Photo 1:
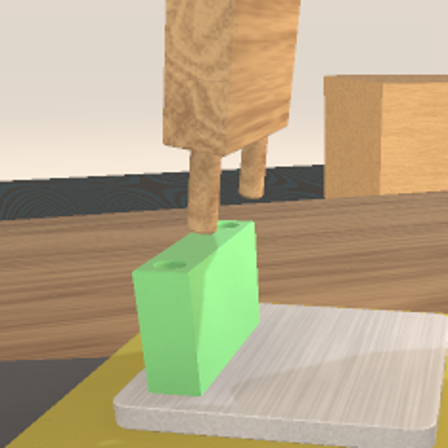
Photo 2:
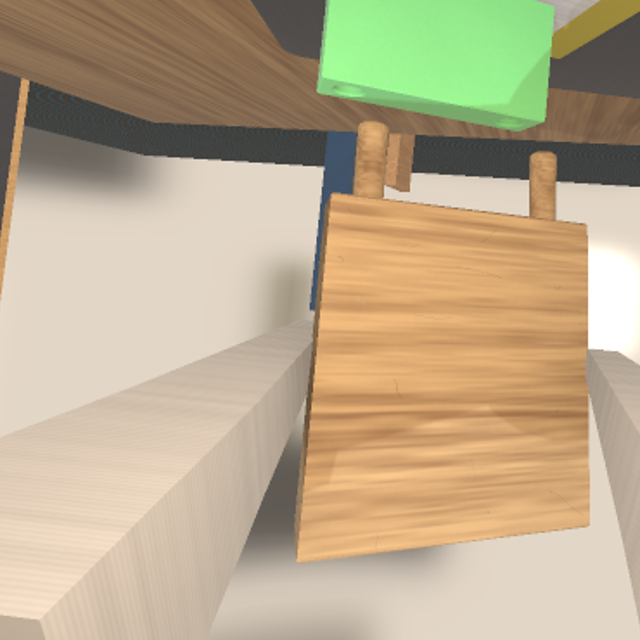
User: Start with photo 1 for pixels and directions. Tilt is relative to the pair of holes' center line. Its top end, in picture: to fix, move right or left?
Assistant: left
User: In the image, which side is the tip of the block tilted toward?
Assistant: Left
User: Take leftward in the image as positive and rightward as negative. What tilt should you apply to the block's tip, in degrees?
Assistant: -8.0°
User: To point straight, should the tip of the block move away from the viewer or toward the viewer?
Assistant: toward
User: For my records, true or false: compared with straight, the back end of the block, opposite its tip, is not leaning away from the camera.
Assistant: True
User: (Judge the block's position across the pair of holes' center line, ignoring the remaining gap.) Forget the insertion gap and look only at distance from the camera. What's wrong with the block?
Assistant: Too close to the camera.
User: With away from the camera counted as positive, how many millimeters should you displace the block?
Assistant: 7.1 mm
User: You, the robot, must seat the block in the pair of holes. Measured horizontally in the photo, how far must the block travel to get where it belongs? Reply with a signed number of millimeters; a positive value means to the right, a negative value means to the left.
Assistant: -6.8 mm
